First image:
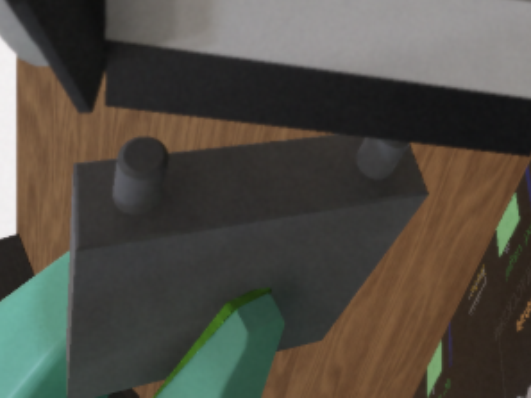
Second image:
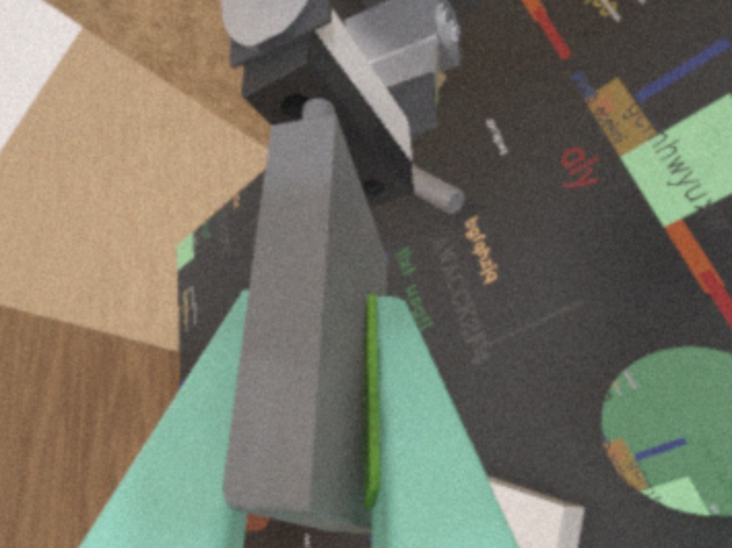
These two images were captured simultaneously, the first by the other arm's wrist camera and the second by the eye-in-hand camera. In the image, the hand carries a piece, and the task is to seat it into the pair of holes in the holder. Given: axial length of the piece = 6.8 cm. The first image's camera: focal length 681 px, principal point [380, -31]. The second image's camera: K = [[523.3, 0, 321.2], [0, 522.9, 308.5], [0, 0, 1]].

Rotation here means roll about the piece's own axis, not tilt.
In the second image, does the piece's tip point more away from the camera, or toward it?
Away
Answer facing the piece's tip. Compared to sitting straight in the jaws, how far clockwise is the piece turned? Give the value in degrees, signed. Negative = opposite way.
18.2
